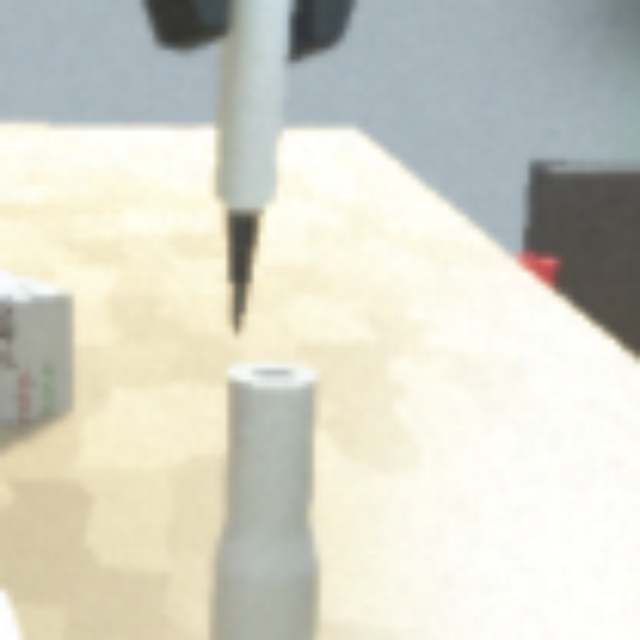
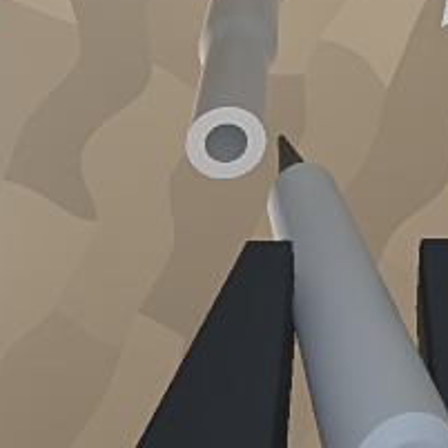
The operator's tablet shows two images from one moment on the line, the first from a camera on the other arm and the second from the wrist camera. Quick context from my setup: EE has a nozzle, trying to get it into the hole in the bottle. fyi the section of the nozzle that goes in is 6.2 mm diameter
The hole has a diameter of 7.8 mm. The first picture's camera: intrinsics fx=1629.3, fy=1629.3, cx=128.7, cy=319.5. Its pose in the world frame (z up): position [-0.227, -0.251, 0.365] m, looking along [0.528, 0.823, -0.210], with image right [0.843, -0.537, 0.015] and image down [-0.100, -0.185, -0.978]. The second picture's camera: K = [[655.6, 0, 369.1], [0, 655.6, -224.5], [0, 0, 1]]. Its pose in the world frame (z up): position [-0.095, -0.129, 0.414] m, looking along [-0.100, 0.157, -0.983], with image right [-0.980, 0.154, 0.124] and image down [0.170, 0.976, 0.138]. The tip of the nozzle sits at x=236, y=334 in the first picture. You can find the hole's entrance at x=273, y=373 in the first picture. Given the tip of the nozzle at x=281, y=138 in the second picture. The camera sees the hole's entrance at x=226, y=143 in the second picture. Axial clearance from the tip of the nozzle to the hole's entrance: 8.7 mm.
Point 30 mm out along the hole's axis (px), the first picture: x=279, y=189
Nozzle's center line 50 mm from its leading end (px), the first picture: x=255, y=28
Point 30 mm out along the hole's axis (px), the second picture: x=206, y=292
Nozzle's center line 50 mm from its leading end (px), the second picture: x=343, y=314
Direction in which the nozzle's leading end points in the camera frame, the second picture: [-0.25, 0.18, 0.95]
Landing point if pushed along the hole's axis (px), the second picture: x=281, y=106
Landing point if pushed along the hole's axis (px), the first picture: x=235, y=388
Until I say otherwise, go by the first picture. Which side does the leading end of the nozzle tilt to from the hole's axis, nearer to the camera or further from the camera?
Further
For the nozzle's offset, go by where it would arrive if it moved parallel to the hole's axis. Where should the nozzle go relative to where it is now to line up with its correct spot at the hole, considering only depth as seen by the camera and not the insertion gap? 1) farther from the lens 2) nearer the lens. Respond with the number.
1
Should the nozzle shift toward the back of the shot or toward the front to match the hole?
Toward the back
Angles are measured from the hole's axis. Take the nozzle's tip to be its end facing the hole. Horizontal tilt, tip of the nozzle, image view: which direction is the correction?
Right
